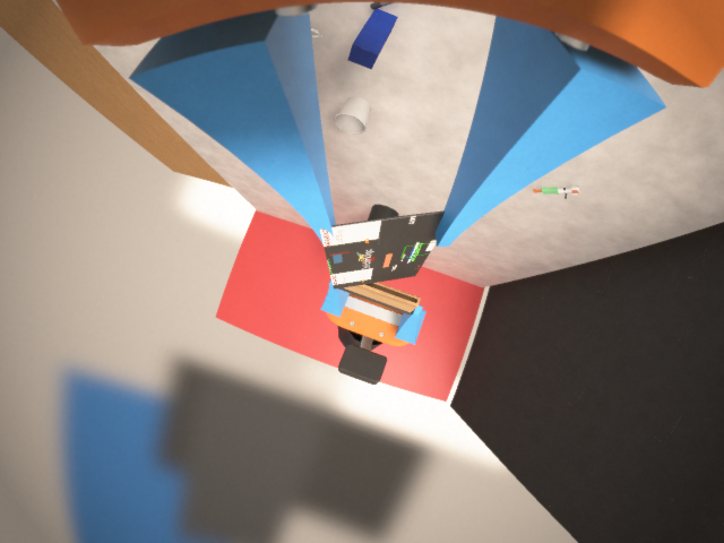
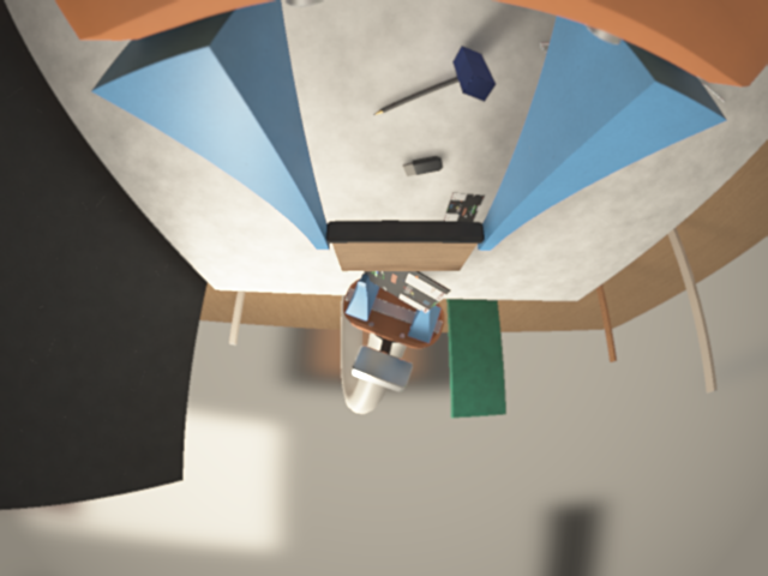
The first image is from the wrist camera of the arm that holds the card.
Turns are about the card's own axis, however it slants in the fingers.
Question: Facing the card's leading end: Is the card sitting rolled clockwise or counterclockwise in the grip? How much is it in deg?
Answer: clockwise, 10 deg
